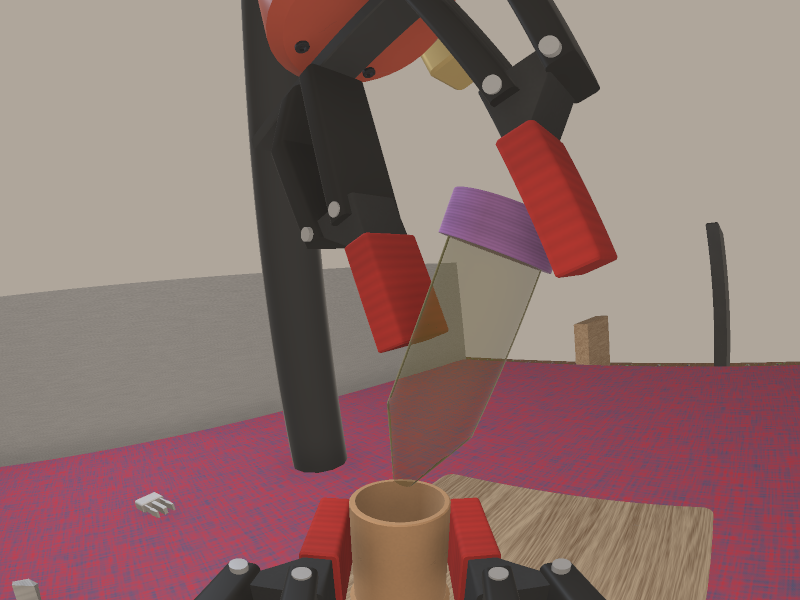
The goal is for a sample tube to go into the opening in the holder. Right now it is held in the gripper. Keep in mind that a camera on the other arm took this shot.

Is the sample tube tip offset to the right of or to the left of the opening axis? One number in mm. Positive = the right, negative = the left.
1
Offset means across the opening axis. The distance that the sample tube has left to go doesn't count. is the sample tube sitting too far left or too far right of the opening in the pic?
too far right
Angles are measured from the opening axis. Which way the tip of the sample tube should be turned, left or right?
It should be turned to the right.
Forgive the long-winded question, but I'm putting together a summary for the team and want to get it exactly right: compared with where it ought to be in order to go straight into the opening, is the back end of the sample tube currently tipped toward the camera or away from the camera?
Toward
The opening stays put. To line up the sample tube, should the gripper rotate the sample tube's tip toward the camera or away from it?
Rotate the tip 10° toward the camera.
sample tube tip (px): [403, 480]
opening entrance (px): [399, 499]
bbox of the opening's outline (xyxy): [355, 480, 444, 522]
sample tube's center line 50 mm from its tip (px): [469, 321]
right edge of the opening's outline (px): [444, 498]
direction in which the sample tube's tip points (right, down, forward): [-0.33, 0.93, 0.16]
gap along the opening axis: 7 mm
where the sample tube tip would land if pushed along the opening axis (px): [403, 499]
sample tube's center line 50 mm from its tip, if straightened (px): [403, 306]
